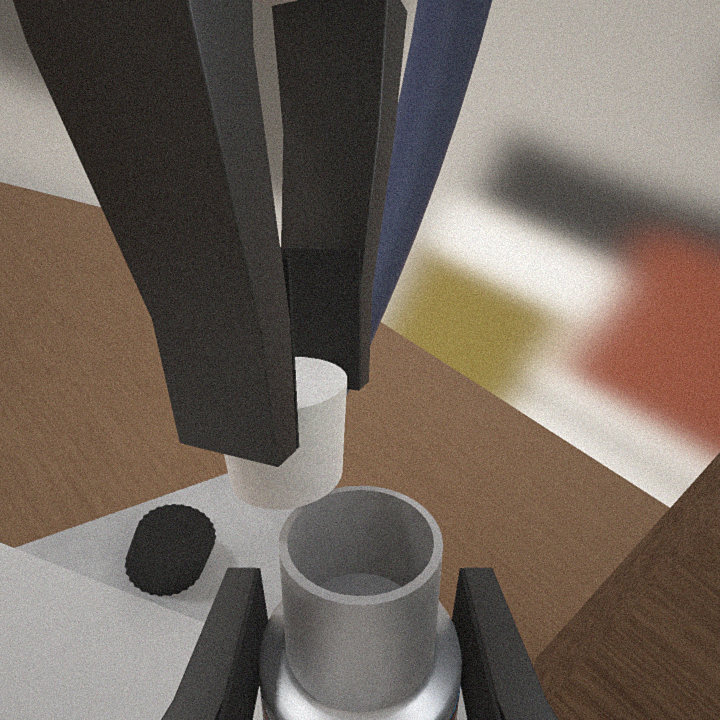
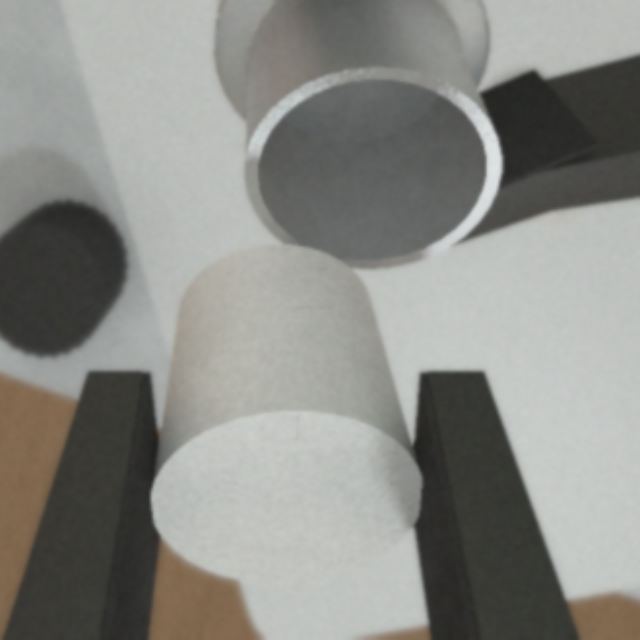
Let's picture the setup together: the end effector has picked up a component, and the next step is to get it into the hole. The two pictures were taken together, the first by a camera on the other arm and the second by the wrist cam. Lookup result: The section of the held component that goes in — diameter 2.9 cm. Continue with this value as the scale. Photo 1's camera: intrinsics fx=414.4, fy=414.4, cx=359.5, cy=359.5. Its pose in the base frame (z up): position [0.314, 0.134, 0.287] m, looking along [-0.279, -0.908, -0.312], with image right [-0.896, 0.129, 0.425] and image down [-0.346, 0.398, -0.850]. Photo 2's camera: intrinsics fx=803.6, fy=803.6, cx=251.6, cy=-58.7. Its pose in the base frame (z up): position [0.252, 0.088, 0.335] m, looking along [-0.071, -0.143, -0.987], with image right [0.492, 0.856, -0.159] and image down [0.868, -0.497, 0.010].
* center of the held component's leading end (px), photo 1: (287, 471)
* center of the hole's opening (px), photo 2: (371, 174)
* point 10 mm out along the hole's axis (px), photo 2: (381, 232)
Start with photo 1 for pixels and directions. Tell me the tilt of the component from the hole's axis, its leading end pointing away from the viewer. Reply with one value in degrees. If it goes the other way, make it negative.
3
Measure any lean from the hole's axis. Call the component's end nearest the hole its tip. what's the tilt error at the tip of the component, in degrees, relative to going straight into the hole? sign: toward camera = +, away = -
-3°
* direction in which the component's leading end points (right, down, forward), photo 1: [0.01, 0.93, 0.36]
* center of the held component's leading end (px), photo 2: (275, 318)
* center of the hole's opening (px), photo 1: (360, 534)
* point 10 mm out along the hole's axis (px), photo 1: (360, 492)
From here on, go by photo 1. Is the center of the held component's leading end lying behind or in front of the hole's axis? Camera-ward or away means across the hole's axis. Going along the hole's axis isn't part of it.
behind
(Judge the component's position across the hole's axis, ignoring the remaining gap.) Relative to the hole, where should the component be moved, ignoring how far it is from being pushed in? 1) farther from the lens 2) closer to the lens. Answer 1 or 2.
2
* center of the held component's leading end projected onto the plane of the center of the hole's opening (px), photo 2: (275, 313)
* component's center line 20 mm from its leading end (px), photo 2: (284, 459)
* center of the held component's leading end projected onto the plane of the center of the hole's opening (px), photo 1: (287, 474)
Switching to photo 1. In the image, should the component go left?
No
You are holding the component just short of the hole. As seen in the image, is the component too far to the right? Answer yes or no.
No
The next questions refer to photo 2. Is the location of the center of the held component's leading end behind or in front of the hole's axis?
behind
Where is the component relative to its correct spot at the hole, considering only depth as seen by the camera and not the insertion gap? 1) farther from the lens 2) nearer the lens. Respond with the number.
1
